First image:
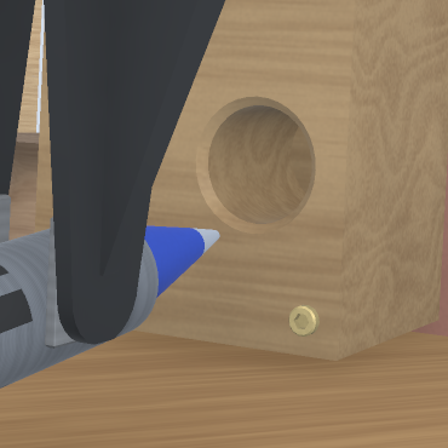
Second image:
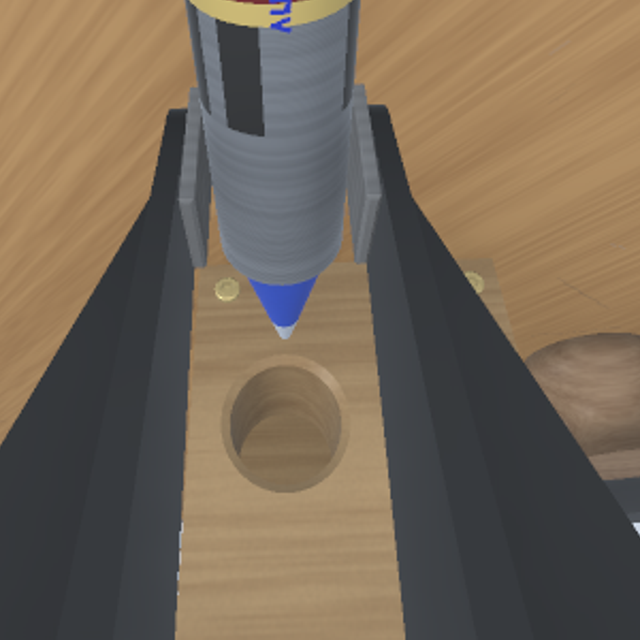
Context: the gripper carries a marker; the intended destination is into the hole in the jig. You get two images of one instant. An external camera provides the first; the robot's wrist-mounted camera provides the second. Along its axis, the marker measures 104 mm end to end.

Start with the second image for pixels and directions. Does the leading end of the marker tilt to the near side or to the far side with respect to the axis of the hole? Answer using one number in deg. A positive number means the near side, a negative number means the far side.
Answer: 5
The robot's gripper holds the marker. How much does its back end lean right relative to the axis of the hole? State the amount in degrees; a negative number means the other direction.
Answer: -1
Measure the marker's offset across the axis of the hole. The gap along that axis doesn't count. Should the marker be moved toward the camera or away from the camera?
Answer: toward the camera
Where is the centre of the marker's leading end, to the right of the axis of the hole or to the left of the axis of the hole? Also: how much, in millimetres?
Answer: 0.2 mm left
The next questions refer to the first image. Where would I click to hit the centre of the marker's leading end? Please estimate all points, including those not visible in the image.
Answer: (214, 235)
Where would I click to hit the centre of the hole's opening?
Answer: (254, 165)
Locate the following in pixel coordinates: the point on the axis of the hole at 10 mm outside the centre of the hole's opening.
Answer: (220, 168)
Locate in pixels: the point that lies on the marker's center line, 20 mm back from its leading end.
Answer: (138, 263)
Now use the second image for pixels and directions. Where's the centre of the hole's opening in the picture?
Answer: (285, 419)
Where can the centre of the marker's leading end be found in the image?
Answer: (285, 334)
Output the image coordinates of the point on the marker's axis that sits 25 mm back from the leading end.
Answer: (281, 243)
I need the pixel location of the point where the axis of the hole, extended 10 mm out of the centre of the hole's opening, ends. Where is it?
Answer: (285, 399)
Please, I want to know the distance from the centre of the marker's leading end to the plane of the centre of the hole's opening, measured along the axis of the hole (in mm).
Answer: 10.4
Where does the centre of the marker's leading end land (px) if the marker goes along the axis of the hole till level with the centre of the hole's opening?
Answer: (285, 358)
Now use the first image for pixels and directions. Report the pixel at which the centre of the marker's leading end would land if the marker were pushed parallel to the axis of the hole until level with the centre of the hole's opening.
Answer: (250, 228)
